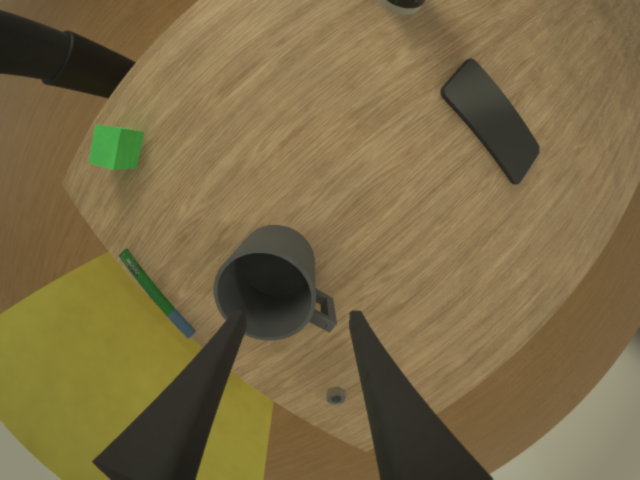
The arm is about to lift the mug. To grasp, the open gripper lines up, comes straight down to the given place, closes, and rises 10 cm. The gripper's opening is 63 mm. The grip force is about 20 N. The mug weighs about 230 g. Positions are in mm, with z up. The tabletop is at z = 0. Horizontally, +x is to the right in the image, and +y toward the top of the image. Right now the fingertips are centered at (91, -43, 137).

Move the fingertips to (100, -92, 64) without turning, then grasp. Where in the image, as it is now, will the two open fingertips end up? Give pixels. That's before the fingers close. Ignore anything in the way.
(279, 320) and (346, 320)

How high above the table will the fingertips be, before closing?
64 mm

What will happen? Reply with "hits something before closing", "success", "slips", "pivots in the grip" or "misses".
hits something before closing

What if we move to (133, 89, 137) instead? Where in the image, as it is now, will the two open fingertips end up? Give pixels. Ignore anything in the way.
(313, 83) and (429, 92)

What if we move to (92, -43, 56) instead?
(267, 270) and (338, 269)
